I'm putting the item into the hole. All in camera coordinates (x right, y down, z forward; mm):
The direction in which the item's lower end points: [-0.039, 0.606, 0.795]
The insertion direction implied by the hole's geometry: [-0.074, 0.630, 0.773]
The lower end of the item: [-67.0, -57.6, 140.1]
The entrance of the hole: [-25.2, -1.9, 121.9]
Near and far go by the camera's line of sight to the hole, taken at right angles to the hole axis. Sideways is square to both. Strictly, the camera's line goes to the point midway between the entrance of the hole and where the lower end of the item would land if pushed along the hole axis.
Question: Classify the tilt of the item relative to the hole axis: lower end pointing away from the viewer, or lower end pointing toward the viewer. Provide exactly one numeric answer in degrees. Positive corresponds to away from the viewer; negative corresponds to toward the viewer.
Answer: +1

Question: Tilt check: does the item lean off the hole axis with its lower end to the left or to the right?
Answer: right

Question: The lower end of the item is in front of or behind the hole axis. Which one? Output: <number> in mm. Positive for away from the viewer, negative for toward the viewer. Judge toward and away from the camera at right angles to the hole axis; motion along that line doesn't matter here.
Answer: +66.4

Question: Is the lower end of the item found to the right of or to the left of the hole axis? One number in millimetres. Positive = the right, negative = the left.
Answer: -21.2
